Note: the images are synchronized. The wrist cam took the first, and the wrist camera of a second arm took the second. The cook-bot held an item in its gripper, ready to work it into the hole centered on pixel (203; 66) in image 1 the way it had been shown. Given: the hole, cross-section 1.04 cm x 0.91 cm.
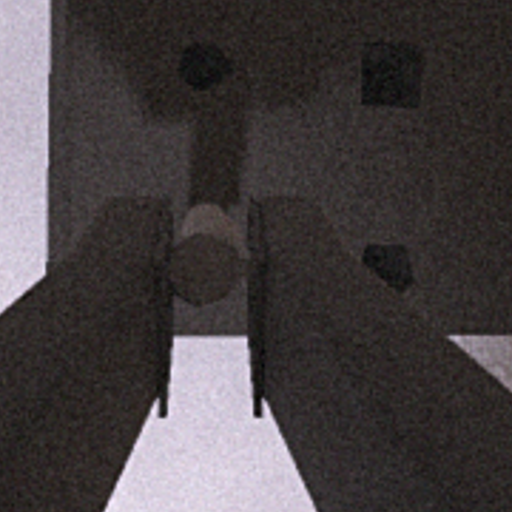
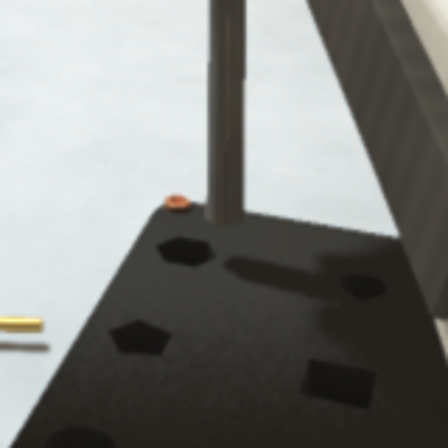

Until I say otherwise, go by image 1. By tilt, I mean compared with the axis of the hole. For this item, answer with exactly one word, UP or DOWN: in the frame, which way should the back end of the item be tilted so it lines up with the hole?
UP
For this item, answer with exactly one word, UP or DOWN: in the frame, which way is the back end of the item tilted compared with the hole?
DOWN
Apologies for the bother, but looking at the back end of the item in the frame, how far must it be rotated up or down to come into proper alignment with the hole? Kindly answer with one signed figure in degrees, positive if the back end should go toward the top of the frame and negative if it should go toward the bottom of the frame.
+2°
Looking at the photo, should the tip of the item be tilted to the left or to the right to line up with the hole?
To the left.
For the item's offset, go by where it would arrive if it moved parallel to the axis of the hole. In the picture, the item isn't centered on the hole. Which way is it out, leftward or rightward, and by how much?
Leftward, 1.3 mm
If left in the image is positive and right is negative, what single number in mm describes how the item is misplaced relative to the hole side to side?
+1.3 mm
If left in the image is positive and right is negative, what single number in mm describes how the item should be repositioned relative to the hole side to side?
-1.3 mm
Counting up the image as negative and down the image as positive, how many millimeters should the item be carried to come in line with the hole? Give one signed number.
-29.2 mm
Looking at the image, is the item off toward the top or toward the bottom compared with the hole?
It's off toward the bottom of the image.
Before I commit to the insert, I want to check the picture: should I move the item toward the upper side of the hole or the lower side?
Move it toward the upper side in the picture.
